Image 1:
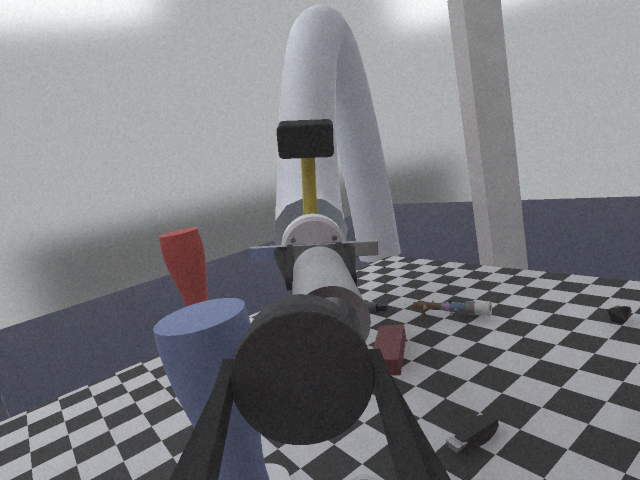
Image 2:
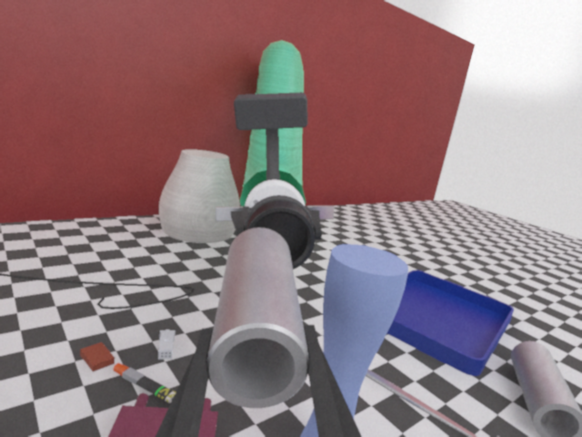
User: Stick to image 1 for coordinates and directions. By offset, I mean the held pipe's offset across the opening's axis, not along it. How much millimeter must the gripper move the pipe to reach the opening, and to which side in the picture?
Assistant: 13.0 mm to the left

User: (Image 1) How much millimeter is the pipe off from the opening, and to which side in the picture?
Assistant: 13.0 mm to the right
